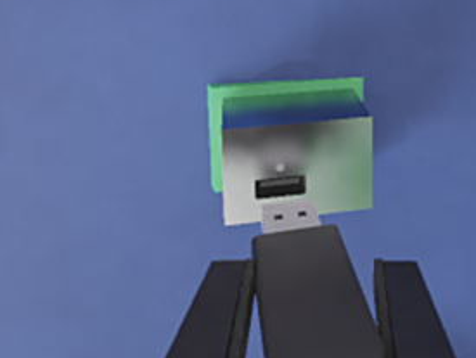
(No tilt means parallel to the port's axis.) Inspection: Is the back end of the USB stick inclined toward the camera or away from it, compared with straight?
The back end is inclined 2.1° away from the camera.
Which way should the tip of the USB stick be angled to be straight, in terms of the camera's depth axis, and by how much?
Away from the camera, 2.1°
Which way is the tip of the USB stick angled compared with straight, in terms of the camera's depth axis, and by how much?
Toward the camera, 2.1°
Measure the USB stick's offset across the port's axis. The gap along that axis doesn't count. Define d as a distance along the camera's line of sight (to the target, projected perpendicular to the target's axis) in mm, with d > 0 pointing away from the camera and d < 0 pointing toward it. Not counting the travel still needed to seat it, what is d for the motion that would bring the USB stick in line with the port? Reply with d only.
-1.0
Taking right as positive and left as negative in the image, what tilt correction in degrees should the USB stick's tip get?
2.3°
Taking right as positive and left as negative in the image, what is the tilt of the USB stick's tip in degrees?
-2.3°
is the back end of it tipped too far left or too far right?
right
